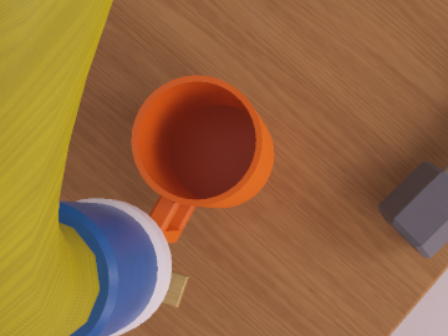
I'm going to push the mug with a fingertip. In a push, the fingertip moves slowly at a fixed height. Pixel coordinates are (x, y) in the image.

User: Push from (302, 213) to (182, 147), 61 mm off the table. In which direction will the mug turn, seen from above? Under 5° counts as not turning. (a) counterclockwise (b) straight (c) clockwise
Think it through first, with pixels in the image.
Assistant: In the image, it goes mostly left.
The center of mass is at (206, 157). Projected to the push's height, it's at (201, 155).
The push's line passes through the center of mass.
Pushing left, through the center of mass, slides it with almost no turn.
Answer: b
